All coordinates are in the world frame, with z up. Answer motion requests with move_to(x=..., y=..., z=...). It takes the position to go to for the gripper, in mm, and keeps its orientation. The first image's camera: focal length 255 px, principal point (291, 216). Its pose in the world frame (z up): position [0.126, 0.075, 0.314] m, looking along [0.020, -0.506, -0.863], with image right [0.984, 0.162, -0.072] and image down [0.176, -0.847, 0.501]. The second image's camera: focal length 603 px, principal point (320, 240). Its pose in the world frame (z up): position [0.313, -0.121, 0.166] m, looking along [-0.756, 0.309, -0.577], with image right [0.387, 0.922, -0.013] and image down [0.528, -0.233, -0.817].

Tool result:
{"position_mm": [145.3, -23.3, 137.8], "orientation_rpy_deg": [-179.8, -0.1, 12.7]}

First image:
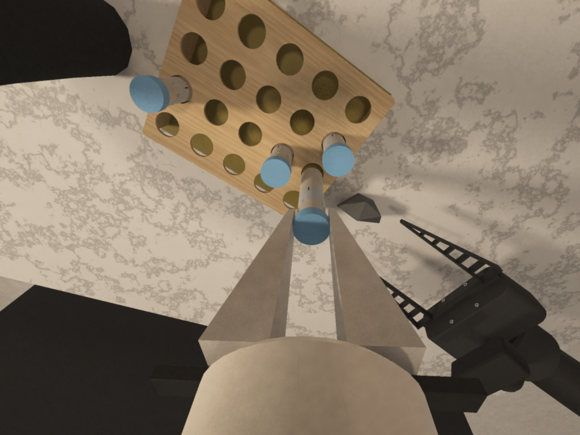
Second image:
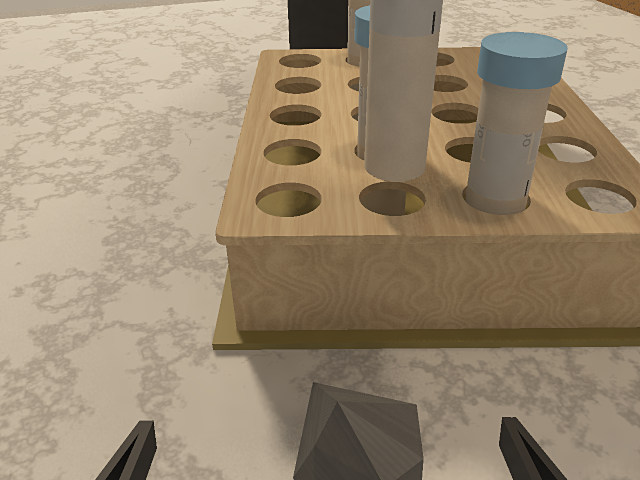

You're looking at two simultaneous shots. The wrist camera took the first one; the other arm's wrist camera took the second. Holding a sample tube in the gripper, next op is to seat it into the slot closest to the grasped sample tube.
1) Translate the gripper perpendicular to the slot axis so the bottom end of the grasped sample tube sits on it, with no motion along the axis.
move_to(x=146.1, y=-23.9, z=137.8)
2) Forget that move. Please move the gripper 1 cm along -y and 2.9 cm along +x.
move_to(x=174.3, y=-33.3, z=137.8)
